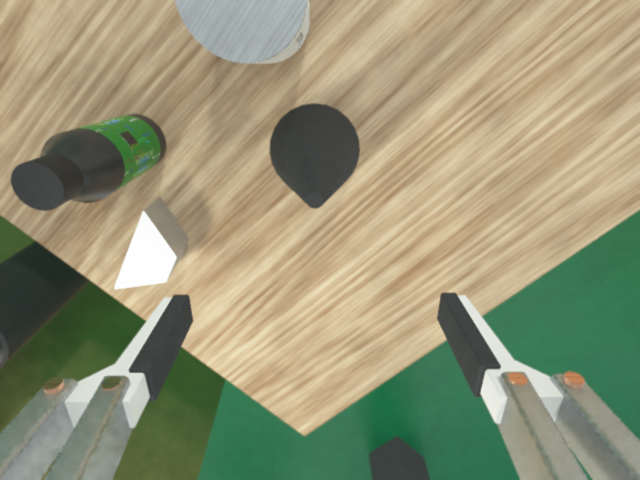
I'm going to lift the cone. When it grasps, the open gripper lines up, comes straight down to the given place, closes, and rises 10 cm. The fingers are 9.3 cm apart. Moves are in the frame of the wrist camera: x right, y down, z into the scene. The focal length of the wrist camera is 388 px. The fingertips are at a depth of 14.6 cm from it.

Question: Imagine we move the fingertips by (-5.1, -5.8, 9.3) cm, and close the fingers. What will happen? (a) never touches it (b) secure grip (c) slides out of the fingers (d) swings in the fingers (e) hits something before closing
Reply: e

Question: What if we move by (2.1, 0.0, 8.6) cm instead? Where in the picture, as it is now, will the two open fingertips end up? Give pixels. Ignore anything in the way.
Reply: (275, 282) and (430, 281)
